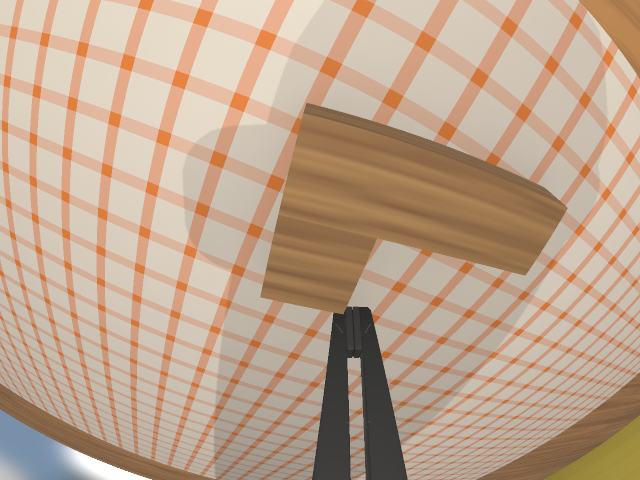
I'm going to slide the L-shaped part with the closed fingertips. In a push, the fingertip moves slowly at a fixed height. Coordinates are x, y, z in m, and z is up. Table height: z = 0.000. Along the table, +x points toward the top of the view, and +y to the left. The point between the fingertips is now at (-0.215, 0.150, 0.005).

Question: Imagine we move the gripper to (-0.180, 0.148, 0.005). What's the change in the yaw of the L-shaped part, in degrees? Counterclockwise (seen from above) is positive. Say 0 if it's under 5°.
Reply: -21
